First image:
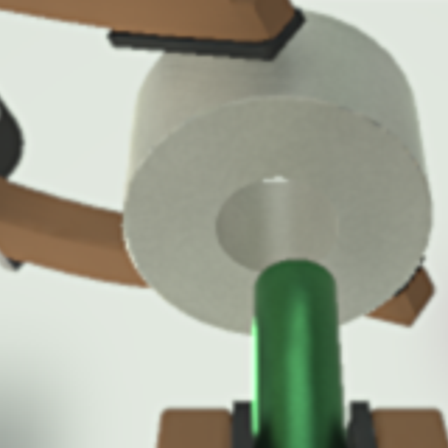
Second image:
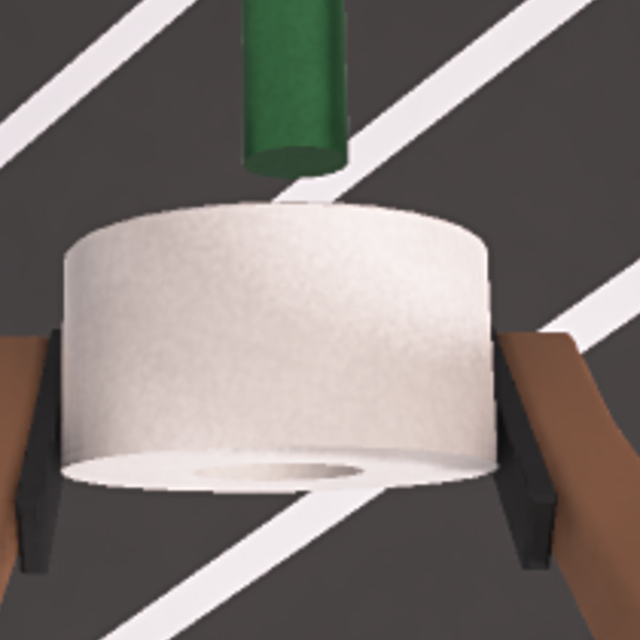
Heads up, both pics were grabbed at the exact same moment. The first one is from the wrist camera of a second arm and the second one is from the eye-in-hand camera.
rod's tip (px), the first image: (295, 290)
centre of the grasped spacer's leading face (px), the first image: (277, 227)
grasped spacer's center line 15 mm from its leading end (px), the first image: (275, 157)
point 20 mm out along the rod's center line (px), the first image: (291, 189)
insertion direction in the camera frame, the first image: [0.00, 0.71, -0.70]
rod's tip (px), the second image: (296, 163)
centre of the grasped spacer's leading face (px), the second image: (274, 260)
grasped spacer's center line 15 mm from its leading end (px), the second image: (277, 418)
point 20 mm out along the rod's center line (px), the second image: (300, 366)
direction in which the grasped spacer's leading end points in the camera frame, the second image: [-0.01, -0.98, 0.22]
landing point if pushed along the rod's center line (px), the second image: (272, 159)
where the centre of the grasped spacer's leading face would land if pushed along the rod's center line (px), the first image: (278, 280)
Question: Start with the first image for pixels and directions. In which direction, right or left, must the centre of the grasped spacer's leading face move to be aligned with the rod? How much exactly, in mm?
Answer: right, 2.0 mm
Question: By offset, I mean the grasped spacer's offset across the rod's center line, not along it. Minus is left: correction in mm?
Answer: 2.0 mm
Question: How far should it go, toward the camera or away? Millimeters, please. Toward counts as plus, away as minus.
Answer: -1.7 mm
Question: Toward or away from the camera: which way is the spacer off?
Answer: Toward the camera
